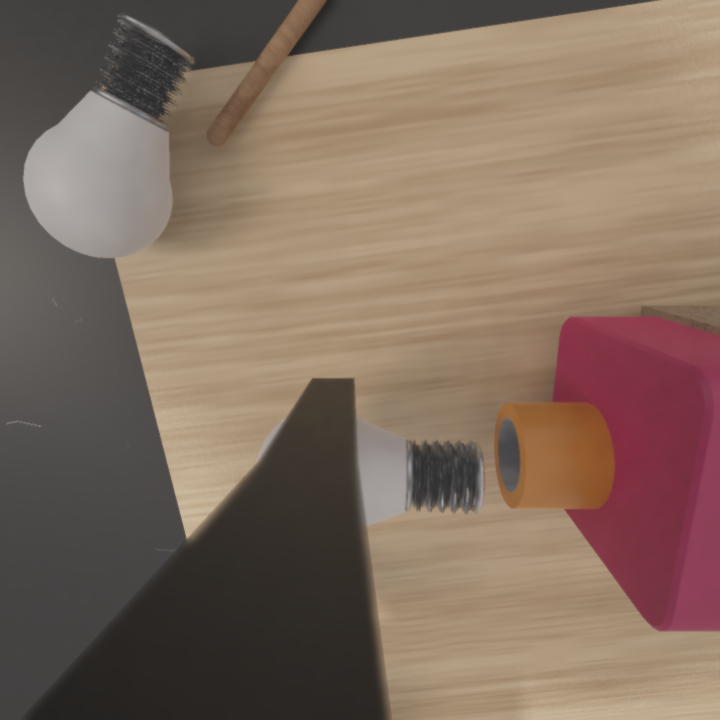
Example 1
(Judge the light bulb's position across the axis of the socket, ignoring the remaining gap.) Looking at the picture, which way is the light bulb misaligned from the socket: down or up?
Down

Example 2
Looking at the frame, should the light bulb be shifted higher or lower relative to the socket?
Higher

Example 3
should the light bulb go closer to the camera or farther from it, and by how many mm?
farther from the camera, 5.7 mm

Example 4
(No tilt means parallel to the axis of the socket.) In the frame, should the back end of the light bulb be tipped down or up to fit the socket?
down

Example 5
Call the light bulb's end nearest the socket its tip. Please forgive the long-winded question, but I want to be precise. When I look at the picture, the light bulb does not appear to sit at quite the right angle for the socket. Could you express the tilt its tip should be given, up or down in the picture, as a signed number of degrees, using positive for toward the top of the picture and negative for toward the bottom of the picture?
+2°

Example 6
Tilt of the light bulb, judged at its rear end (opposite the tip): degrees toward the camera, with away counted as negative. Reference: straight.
-2°

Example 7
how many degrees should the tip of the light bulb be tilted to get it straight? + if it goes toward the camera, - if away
-2°

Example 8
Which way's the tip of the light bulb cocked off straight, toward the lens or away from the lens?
Toward
